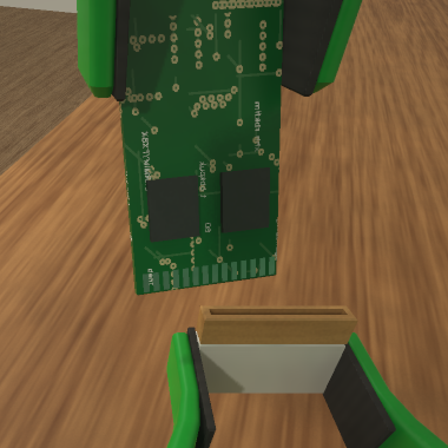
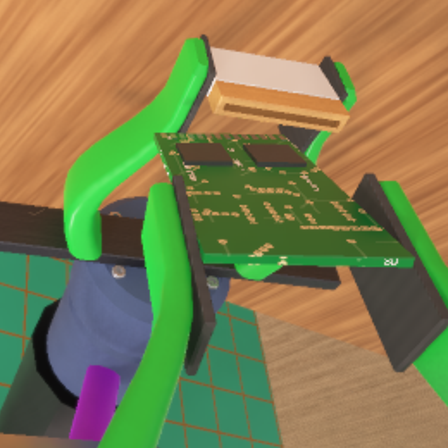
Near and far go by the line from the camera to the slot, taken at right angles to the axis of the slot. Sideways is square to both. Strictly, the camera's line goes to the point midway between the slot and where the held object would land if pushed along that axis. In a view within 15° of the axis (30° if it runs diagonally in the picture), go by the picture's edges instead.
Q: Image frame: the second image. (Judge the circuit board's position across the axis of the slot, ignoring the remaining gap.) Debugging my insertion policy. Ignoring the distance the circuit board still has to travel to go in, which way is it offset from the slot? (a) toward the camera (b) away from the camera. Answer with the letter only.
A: a
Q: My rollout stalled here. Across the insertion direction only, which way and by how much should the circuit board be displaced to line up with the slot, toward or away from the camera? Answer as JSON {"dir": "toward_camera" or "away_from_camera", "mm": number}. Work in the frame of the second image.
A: {"dir": "away_from_camera", "mm": 9.1}
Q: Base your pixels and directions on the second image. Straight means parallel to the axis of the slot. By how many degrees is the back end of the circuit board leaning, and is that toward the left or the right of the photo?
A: 8°, toward the right.
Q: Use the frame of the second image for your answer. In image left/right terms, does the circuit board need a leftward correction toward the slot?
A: No
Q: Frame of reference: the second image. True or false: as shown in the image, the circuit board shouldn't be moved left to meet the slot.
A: True
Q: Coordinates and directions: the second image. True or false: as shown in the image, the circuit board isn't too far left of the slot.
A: False
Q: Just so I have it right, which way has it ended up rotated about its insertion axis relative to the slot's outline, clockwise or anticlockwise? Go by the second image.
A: Anticlockwise
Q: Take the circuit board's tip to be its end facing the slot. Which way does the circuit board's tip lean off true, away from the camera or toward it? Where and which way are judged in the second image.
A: Away
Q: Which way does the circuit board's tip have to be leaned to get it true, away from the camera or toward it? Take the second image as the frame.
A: Toward
